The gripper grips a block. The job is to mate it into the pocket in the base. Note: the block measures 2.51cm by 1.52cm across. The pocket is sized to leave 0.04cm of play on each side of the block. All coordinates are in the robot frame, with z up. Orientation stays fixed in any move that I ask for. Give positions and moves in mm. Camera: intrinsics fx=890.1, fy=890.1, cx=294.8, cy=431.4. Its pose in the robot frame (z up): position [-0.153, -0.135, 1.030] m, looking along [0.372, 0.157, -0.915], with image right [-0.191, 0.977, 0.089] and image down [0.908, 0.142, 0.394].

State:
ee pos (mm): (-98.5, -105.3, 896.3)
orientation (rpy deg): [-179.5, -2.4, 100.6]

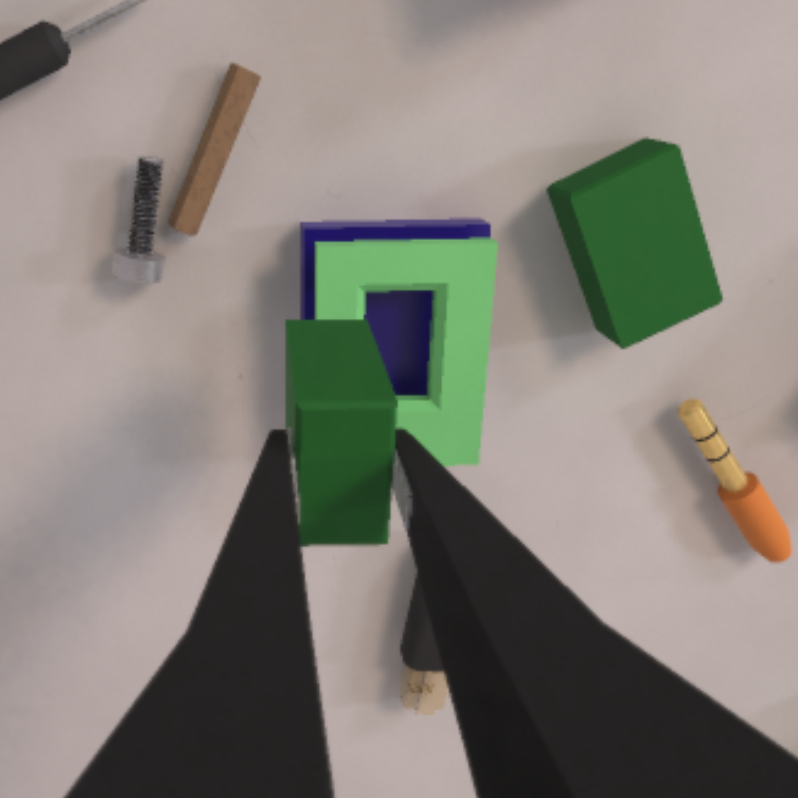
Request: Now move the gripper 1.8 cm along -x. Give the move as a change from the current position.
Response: (-18.0, 0.0, 0.0)
